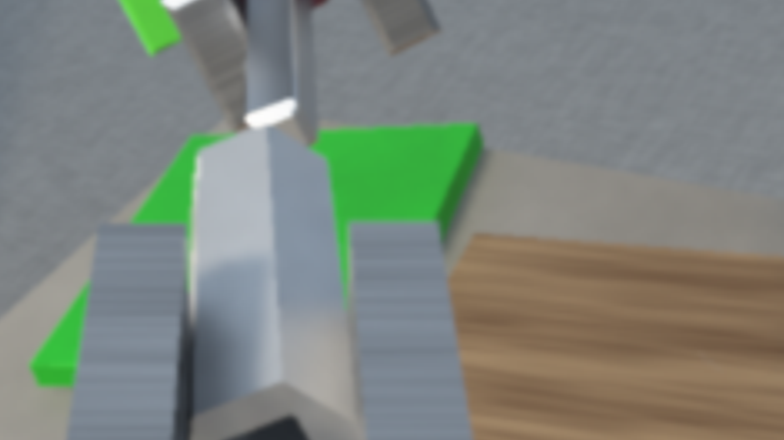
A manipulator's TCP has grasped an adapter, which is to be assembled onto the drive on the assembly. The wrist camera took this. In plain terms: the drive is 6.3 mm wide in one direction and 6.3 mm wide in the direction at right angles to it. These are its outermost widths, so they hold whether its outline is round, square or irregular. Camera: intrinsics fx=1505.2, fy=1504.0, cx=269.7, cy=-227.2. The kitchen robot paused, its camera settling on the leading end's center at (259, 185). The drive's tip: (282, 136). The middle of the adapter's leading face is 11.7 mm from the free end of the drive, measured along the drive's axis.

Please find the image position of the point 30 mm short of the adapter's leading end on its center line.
(269, 393)
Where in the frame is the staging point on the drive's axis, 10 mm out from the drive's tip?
(283, 195)
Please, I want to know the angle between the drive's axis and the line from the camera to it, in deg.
37°
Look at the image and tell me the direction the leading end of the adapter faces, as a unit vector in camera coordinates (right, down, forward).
[-0.03, -0.31, 0.95]
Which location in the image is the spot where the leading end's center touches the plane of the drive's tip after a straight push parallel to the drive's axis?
(259, 115)
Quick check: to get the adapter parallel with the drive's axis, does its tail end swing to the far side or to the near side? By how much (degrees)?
Far side, 5°
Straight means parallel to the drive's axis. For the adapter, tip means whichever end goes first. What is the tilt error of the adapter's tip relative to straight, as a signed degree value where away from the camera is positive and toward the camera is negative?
+5°
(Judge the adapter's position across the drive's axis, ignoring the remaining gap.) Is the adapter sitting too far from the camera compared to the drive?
No
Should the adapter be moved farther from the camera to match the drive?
Yes
